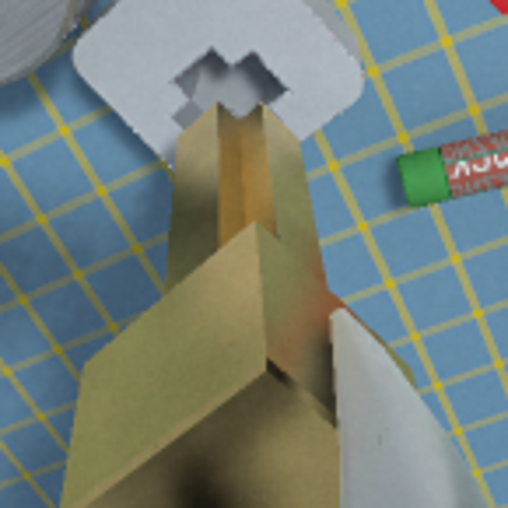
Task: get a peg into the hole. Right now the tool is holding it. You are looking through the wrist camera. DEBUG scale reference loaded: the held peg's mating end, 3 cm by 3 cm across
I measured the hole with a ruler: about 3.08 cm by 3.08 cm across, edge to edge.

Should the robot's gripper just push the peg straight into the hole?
Not yet. Swing the peg's back end 5 degrees left, pivoting on its tip. Shift the peg 5.0 mm left and 3.7 mm to the near side. Then slide it straight in.
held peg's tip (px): (237, 156)
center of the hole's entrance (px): (228, 105)
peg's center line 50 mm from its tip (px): (242, 252)
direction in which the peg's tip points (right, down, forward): [-0.05, -0.58, 0.81]
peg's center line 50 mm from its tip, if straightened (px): (222, 249)
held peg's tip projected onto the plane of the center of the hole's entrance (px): (243, 120)
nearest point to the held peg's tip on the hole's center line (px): (221, 140)
